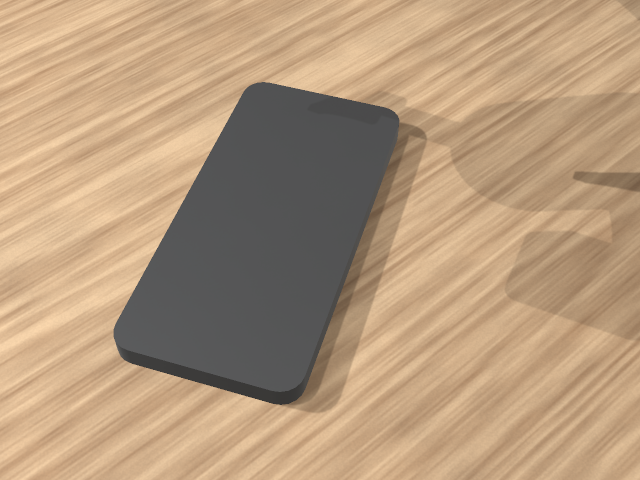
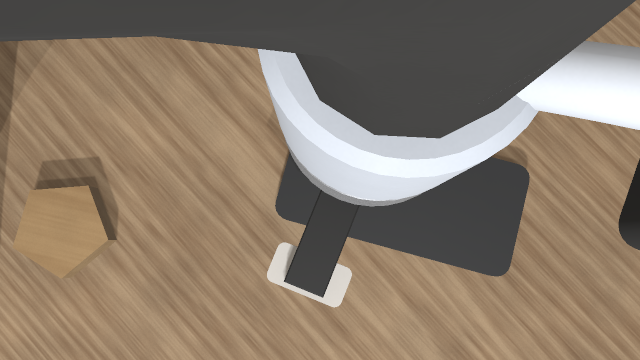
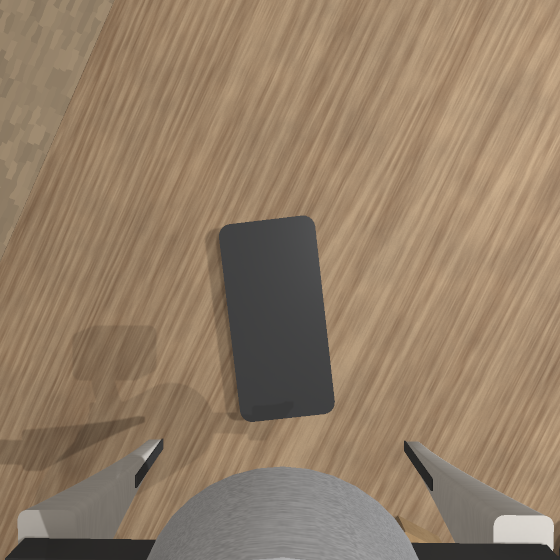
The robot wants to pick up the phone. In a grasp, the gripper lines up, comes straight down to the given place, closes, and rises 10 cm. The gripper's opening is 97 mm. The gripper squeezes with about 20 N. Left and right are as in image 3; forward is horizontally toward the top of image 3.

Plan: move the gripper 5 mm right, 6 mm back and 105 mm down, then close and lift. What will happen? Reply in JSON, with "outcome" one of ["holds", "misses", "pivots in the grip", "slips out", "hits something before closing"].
{"outcome": "holds"}

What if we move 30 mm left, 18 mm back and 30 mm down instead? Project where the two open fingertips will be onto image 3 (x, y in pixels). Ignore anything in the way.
(128, 445) and (319, 446)

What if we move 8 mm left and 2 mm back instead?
(145, 447) and (385, 449)

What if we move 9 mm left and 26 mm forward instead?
(139, 379) and (381, 380)
